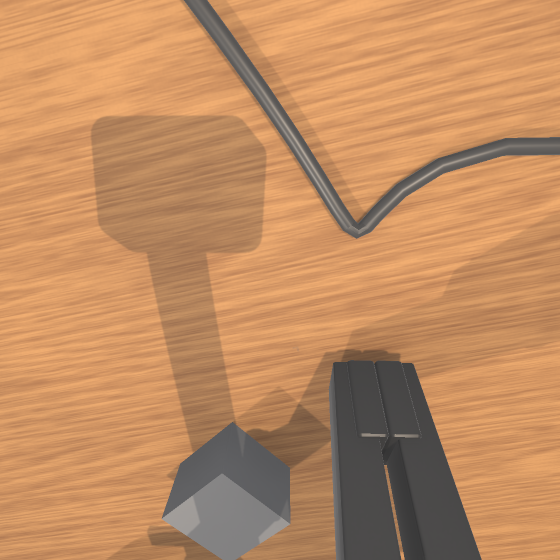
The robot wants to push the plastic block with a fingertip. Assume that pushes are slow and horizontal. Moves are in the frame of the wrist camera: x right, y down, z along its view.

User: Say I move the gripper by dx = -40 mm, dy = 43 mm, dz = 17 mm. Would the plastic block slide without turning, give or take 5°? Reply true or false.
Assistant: false

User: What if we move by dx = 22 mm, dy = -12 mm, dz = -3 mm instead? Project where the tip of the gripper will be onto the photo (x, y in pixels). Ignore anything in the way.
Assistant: (442, 342)
